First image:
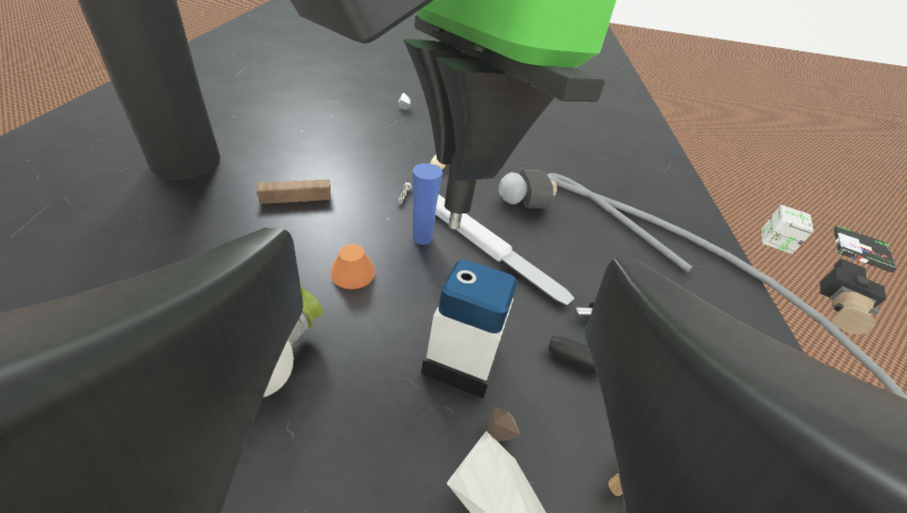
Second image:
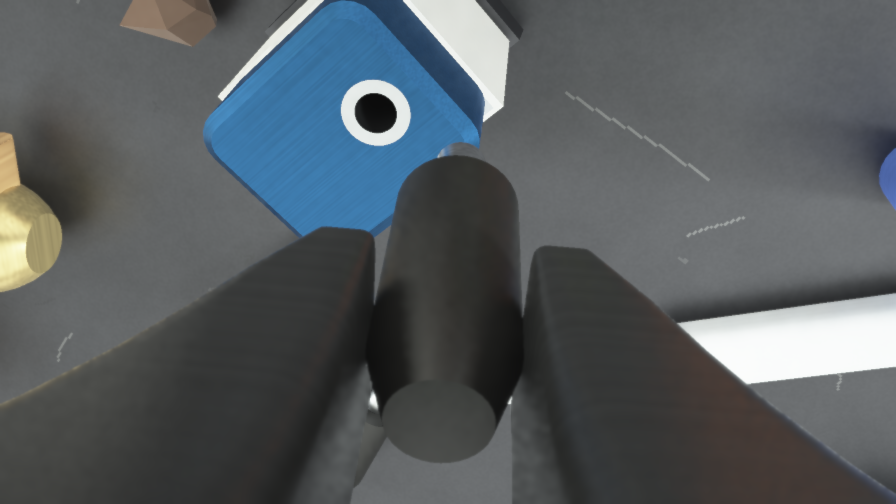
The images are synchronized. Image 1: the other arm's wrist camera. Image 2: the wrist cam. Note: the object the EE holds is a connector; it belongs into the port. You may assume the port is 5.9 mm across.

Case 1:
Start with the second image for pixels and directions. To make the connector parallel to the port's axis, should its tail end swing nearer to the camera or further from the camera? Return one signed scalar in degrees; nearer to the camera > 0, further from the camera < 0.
0

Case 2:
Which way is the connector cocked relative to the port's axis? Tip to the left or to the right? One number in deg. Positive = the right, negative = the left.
-2

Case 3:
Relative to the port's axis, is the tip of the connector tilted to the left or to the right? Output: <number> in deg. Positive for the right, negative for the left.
-2

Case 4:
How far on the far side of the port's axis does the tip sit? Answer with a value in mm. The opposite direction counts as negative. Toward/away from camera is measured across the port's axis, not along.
-7.0

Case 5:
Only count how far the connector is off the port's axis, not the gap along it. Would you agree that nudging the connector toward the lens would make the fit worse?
Yes
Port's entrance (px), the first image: (466, 276)
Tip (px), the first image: (453, 227)
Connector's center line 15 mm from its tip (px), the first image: (458, 199)
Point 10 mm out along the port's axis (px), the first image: (470, 260)
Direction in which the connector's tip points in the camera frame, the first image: [-0.14, 0.81, 0.57]
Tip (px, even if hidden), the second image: (461, 161)
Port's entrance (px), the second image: (375, 113)
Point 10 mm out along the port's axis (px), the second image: (362, 143)
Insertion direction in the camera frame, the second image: [0.09, -0.52, 0.85]
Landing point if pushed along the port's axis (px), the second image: (473, 93)
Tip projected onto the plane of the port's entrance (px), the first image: (447, 261)
